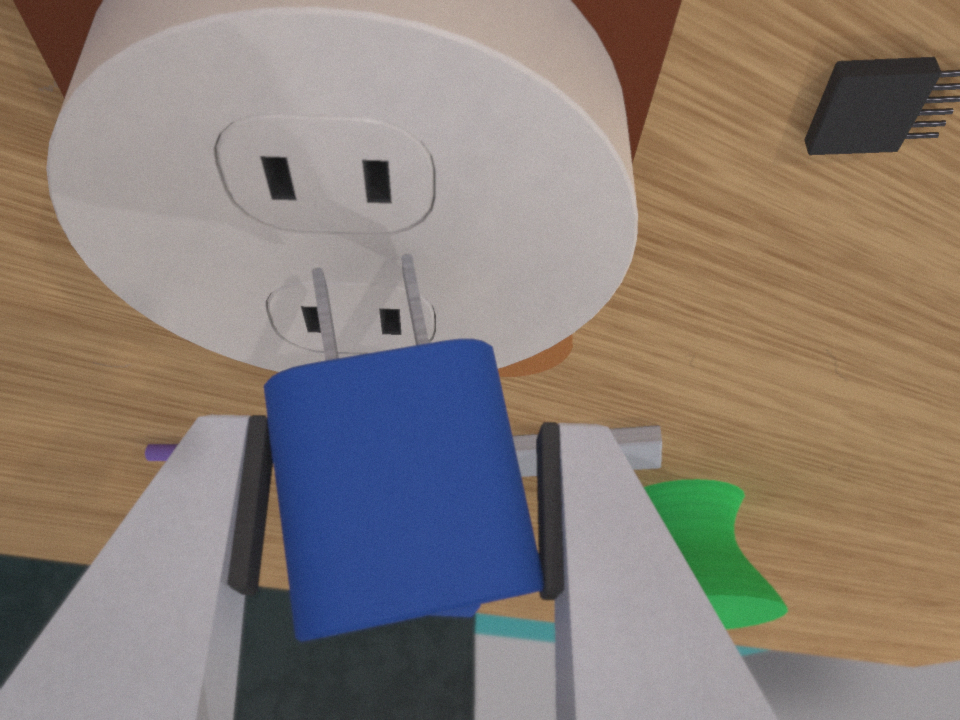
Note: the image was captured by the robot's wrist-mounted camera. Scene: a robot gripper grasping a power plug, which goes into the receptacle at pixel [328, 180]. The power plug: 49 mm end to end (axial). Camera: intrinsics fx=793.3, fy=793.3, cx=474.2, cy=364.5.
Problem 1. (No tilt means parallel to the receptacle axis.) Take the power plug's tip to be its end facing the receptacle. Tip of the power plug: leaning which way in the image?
Left

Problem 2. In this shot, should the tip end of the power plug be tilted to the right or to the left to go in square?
It should be tilted to the right.

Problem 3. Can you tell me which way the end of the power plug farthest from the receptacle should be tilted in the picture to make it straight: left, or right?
Left

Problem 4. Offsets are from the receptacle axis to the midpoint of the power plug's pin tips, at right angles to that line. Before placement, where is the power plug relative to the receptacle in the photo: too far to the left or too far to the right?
It's too far to the right.

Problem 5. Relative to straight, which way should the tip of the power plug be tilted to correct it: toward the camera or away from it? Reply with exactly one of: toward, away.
away

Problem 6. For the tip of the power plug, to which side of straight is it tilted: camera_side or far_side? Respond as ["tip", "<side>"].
["tip", "camera_side"]

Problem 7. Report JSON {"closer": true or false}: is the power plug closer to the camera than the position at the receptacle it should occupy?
{"closer": false}
